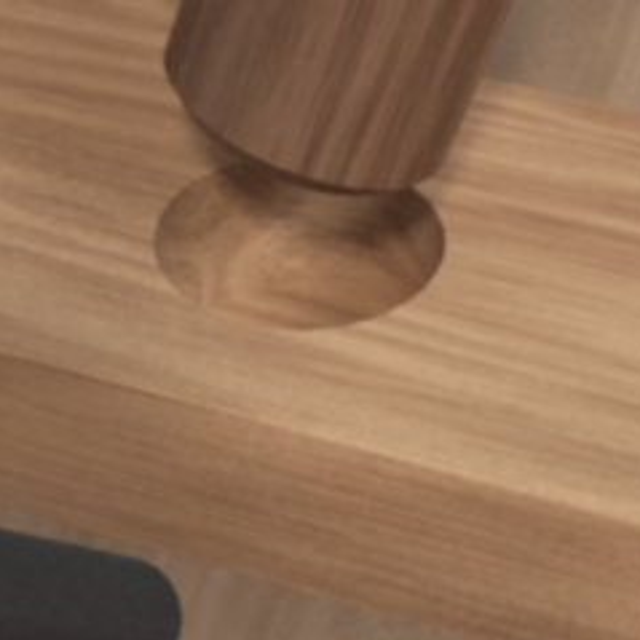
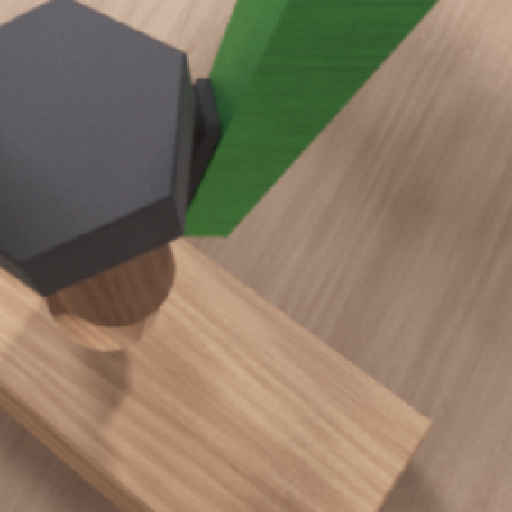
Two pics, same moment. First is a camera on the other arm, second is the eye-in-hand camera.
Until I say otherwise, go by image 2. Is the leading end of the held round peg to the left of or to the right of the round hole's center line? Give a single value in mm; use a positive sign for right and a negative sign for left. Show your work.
Bottom at (114, 272), round hole at (102, 294)
Gap along the axis ≈ 11.0 mm
Pushed straight in, it lands at (103, 290)
Its miss has a component of 1.8 px right
Scale that way ≈ 5.12 px/mm
Offset = 1.8 / 5.12 = 0.4 mm
=> +0.4
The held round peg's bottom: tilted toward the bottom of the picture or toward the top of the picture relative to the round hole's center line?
Down
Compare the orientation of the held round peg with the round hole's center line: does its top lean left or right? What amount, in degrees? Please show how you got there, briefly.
Bottom at (114, 272)
50 mm back along its center line: (59, 158)
If it were straight, that would be at (187, 157)
The difference has a component of 122.5 px left
At about 7.3 px/mm, that's 122.5 / 7.3 = 16.8 mm
Its top leans asin(16.8 / 50) = 20° that way, so its bottom points right
=> 20° left
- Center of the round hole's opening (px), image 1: (299, 239)
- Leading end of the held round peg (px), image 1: (298, 124)
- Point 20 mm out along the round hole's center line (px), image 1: (298, 8)
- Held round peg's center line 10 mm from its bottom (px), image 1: (344, 4)
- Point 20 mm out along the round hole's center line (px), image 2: (123, 261)
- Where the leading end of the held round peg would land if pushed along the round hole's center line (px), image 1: (299, 246)
